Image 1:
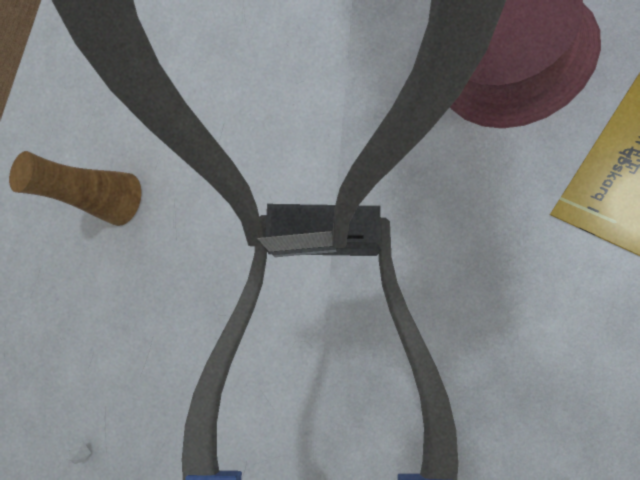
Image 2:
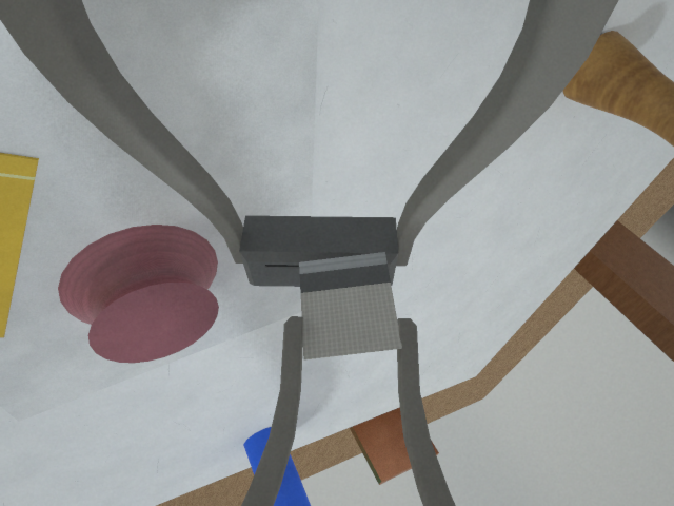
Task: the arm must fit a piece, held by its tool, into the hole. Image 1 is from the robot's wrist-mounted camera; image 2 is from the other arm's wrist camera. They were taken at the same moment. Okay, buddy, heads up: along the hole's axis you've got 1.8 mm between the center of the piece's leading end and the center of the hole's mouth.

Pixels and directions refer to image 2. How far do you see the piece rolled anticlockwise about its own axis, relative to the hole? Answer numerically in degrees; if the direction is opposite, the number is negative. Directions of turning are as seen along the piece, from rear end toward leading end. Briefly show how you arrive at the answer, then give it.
Across its leading end, its midline runs from (300, 262) to (383, 252)
Matched to the hole, that would run from (300, 260) to (383, 254)
So it's rolled about 5° anticlockwise
Final answer: 5
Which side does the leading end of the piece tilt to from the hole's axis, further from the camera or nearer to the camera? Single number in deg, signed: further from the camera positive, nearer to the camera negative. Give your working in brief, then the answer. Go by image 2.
Leading end at (342, 257)
20 mm back along its center line: (349, 321)
If it were straight, that would be at (341, 321)
The difference has a component of 0.0 px nearer to the camera
At about 1.71 px/mm, that's 0.0 / 1.71 = 0.0 mm
Its rear end leans asin(0.0 / 20) = 0° that way
Final answer: 0
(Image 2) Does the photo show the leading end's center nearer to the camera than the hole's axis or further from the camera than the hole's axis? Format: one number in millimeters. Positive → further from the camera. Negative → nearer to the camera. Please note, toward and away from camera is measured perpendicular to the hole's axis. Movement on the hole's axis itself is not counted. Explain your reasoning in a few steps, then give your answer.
Image 2: leading end at (342, 257), hole at (307, 266)
Image 1: leading end at (305, 254), hole at (332, 236)
Let g be the gap along the axis, d the offset away from image 2's camera, and s the offset to the right in image 2
s ≈ 10.1 mm
In image 2 it looks -3.2 mm out along the axis: 0.84 g + 0.54 d - 0.02 s = -3.2
In image 1 it looks -8.4 mm out along the axis: 0.25 g + 0.96 d - 0.08 s = -8.4
Solving: g = 1.8 mm, d = -8.4 mm
Final answer: -8.4
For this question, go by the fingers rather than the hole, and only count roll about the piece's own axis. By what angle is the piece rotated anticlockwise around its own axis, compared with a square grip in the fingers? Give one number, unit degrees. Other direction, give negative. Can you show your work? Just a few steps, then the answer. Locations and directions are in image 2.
Across its leading end, its midline runs from (300, 262) to (383, 252)
Square in the fingers, that would run from (300, 260) to (383, 254)
So it's rolled about 5° anticlockwise
Final answer: 5
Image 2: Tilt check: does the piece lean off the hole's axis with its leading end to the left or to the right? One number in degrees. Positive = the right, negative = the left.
-6
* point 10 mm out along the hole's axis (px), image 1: (333, 229)
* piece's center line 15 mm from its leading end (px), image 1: (300, 245)
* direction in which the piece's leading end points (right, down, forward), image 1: [0.10, 0.26, 0.96]
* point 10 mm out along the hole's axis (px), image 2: (305, 295)
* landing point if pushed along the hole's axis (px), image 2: (342, 252)
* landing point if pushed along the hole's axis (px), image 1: (305, 254)
